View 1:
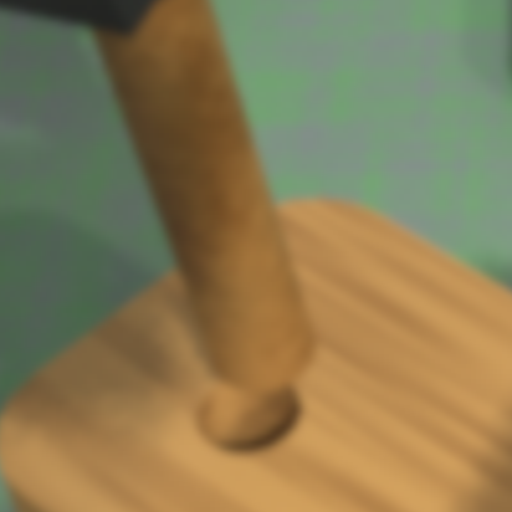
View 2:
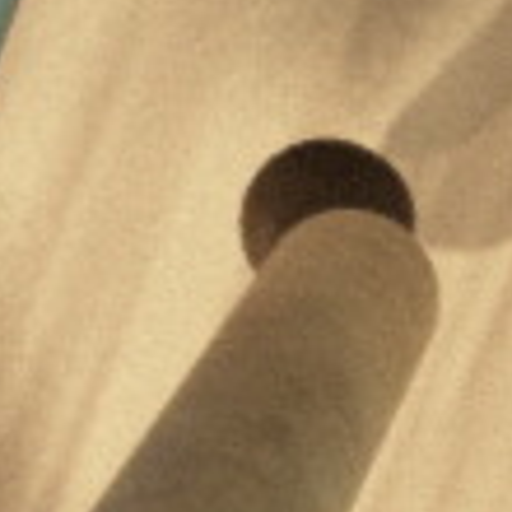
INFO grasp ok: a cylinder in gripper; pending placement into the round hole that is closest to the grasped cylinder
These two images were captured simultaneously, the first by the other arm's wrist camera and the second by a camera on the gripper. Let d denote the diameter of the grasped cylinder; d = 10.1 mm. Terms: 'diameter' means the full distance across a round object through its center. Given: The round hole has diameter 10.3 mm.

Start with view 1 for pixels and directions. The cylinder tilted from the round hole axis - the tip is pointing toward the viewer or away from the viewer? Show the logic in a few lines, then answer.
Tip at (266, 358)
30 mm back along its center line: (196, 150)
If it were straight, that would be at (212, 125)
The difference has a component of 19.4 px toward the viewer
At about 7.53 px/mm, that's 19.4 / 7.53 = 2.6 mm
Its back end leans asin(2.6 / 30) = 5° that way, so its tip points away from the viewer
=> away

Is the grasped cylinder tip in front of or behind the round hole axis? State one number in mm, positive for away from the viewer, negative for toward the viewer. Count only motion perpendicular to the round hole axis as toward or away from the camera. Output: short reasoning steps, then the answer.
View 1: tip at (266, 358), round hole at (249, 413)
View 2: tip at (354, 292), round hole at (327, 225)
Let g be the gap along the axis, d the offset away from view 1's camera, and s the offset to the right in view 1
s ≈ 2.9 mm
In view 1 it looks 4.7 mm out along the axis: 0.68 g + 0.73 d - 0.01 s = 4.7
In view 2 it looks 3.4 mm out along the axis: 0.22 g - 0.68 d + 0.7 s = 3.4
Solving: g = 6.8 mm, d = 0.2 mm
=> +0.2

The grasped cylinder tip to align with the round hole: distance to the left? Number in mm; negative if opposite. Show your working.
Tip at (266, 358), round hole at (249, 413)
Gap along the axis ≈ 6.8 mm
Pushed straight in, it lands at (277, 405)
Its miss has a component of 29.6 px to the right
Scale that way ≈ 10.34 px/mm
Offset = 29.6 / 10.34 = 2.9 mm
=> +2.9

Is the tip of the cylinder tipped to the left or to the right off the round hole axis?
right

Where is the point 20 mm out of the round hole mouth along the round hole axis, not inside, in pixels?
(213, 269)

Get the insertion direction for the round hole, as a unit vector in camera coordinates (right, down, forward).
[0.04, 0.69, 0.72]

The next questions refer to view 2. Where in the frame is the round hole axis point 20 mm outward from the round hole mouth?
(313, 309)

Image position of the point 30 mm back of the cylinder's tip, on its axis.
(269, 439)

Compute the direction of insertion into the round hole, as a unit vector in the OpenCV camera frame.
[-0.03, -0.32, 0.95]

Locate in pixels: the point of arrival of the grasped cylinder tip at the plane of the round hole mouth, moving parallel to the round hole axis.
(357, 265)

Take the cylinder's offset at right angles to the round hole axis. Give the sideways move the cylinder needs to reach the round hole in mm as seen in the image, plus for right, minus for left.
-1.7 mm

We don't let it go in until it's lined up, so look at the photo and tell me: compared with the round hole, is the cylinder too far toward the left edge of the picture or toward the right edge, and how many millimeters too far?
Toward the right edge, 1.7 mm

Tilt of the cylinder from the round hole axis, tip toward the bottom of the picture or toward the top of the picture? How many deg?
0°
